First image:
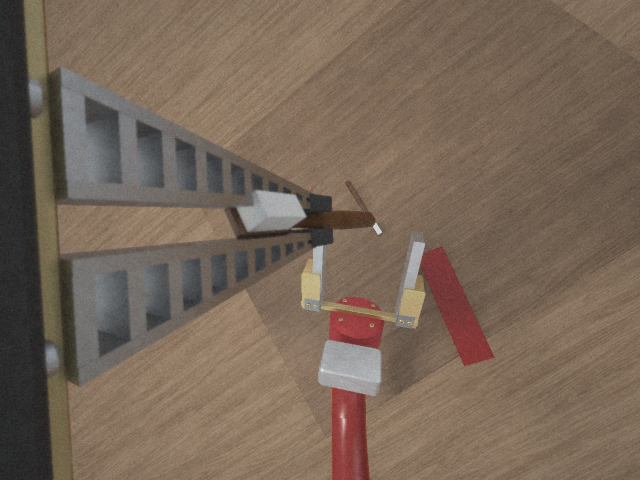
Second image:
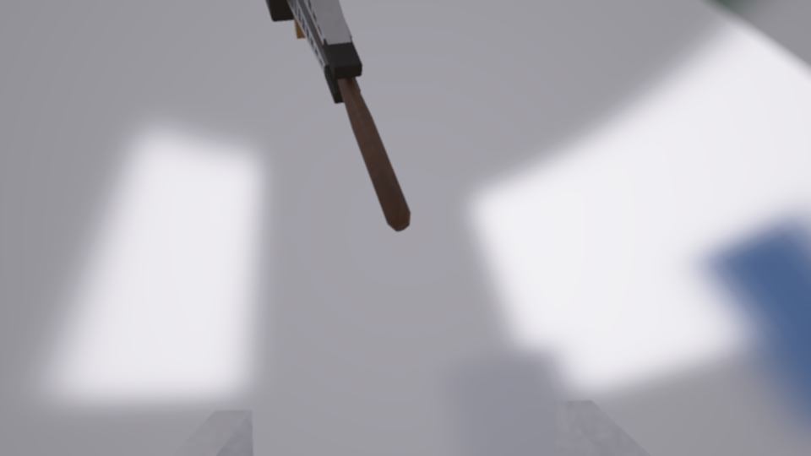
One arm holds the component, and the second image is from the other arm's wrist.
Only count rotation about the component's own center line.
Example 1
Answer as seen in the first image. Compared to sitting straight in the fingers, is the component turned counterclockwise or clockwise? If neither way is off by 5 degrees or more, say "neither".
Counterclockwise
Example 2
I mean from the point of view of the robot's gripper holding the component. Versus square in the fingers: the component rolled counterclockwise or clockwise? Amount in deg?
Counterclockwise, 28 degrees
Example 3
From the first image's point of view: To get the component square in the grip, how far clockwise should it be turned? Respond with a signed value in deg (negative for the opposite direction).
28
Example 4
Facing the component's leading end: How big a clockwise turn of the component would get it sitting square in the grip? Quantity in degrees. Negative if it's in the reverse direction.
-28
